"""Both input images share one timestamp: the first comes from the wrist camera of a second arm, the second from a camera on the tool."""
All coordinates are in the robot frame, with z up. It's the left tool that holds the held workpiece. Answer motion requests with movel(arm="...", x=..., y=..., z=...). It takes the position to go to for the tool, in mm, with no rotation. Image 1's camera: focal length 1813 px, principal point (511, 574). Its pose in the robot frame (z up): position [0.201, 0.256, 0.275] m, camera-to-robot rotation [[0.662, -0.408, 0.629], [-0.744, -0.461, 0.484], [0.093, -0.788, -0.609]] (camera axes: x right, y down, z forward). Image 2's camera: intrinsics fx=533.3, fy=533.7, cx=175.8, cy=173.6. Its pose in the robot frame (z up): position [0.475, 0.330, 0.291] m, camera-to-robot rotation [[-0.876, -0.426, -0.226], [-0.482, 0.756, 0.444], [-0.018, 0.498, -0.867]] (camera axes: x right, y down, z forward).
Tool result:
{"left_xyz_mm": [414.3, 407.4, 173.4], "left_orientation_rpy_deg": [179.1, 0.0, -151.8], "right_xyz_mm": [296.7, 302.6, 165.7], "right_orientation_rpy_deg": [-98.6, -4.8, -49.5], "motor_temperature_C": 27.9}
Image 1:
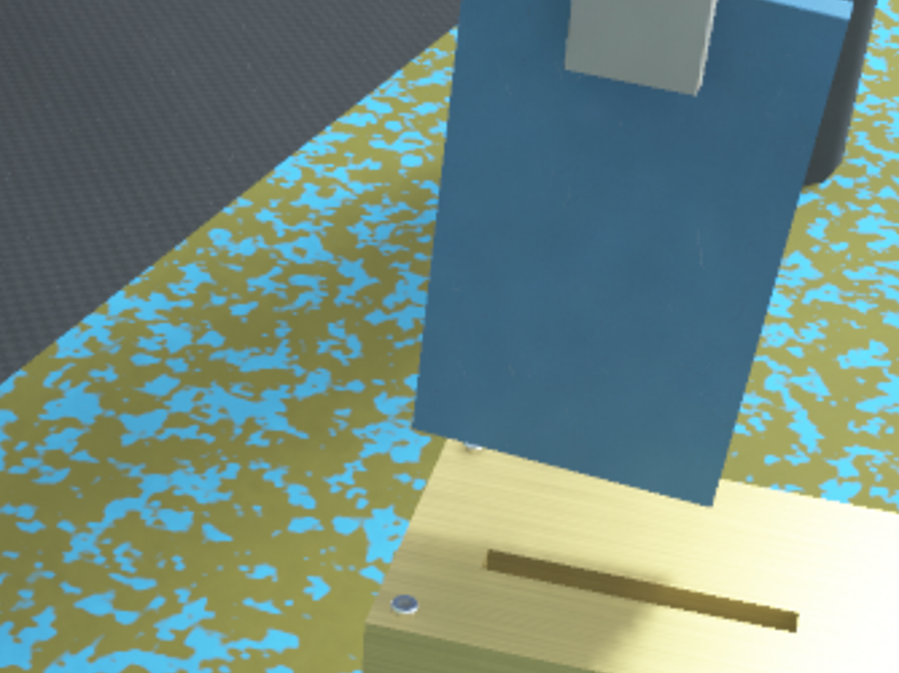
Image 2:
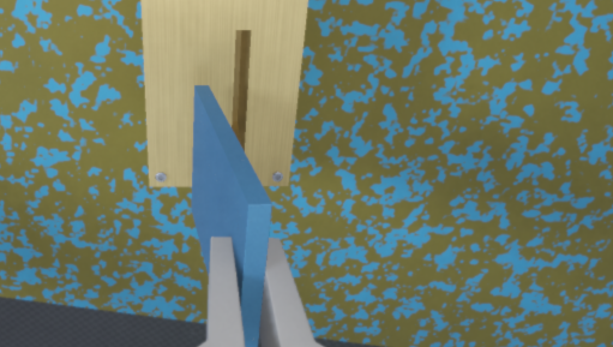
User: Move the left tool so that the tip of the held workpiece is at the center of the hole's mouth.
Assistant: movel(arm="left", x=408.4, y=383.0, z=160.8)
